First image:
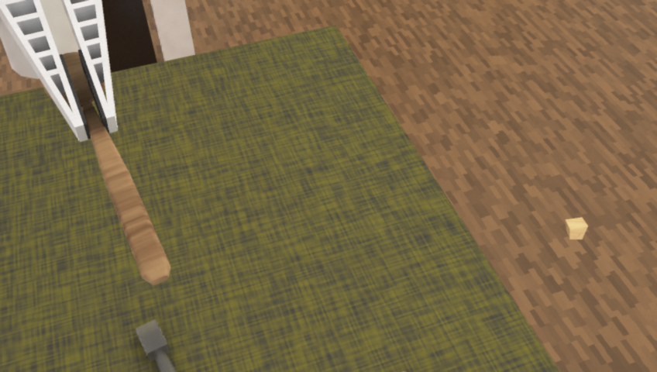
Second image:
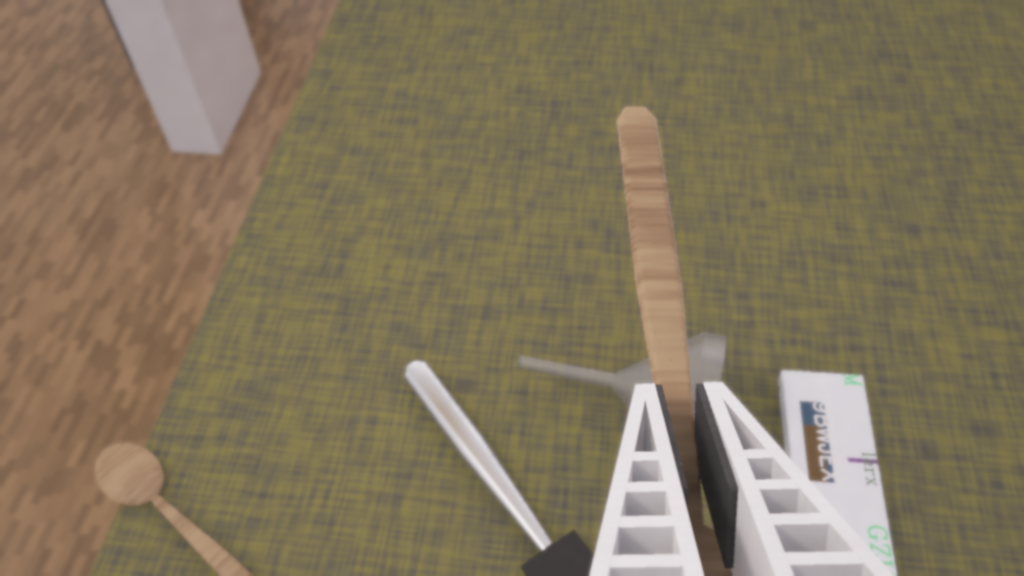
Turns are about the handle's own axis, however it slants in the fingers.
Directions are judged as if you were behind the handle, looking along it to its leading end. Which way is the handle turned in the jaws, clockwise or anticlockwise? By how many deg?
Clockwise, 4 degrees

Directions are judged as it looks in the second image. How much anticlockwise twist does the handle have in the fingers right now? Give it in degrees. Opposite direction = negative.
-4
